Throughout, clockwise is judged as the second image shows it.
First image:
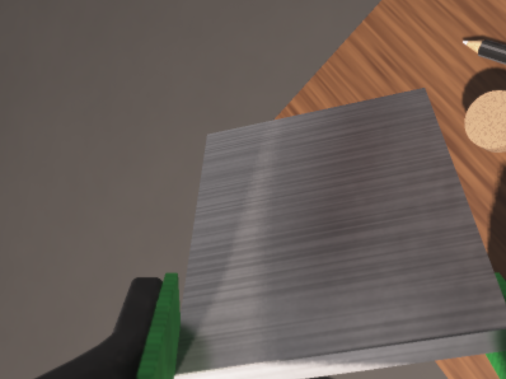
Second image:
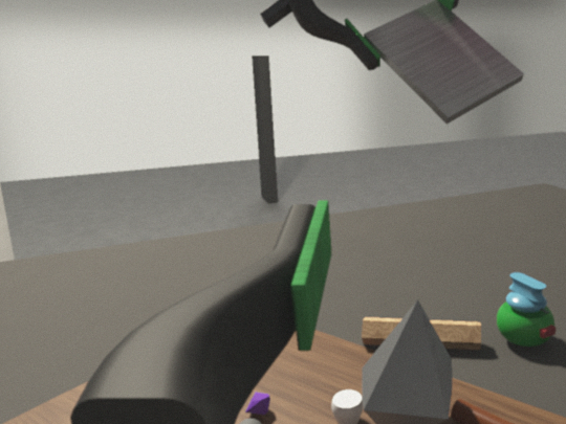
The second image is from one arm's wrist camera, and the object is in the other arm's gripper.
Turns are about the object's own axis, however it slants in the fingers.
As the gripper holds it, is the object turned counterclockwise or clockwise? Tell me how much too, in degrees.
Clockwise, 15°
